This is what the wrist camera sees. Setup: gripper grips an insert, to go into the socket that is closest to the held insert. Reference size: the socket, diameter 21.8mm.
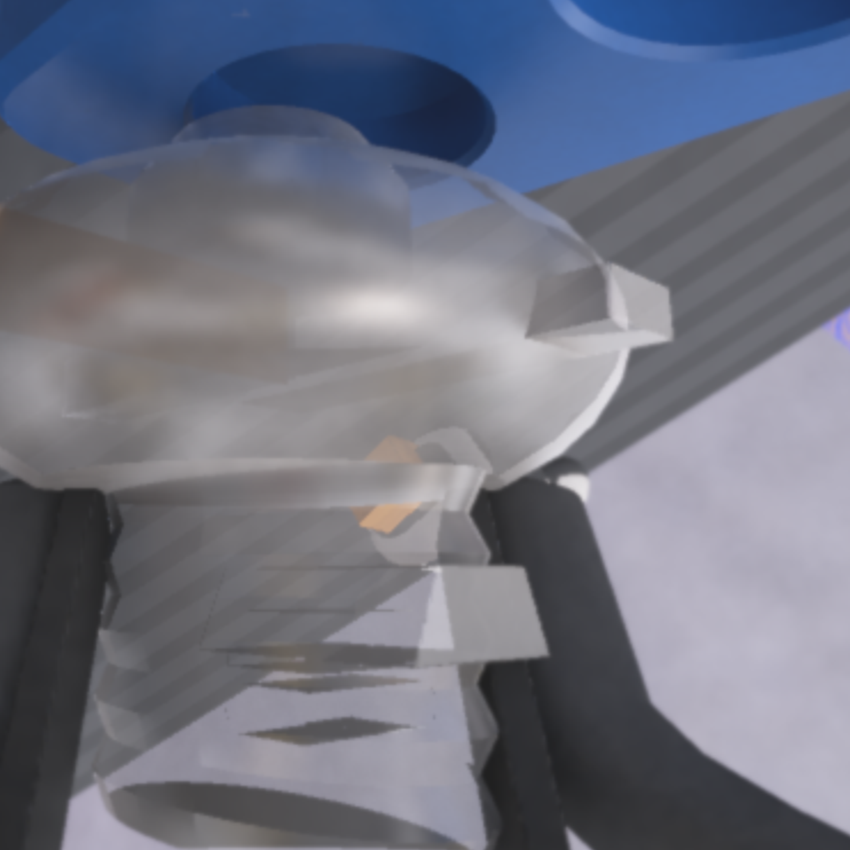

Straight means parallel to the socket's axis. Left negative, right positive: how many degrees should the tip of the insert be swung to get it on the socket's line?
3°
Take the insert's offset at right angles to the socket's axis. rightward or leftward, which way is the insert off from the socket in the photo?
leftward
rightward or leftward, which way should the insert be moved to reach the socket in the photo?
rightward
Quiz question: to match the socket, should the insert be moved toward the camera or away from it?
Toward it
